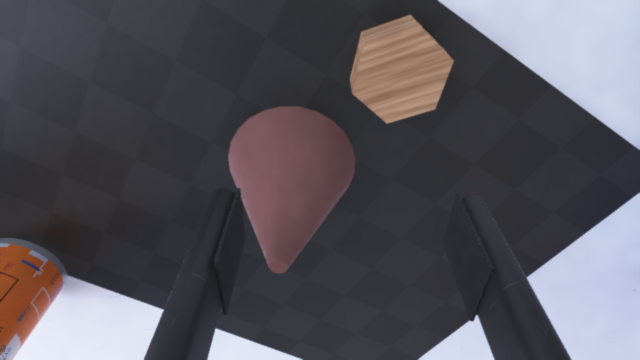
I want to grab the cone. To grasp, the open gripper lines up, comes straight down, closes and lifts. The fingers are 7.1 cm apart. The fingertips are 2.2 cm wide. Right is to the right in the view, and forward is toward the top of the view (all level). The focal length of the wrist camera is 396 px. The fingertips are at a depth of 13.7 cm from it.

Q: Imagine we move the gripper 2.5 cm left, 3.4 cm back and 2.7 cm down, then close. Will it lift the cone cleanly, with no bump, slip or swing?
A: Yes

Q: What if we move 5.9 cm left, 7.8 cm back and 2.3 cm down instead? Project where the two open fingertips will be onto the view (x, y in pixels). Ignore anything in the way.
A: (150, 304) and (291, 308)

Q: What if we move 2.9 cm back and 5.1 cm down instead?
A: (267, 193) and (411, 197)

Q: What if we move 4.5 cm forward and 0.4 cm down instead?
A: (228, 82) and (473, 89)

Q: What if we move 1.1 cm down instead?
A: (248, 195) and (441, 200)
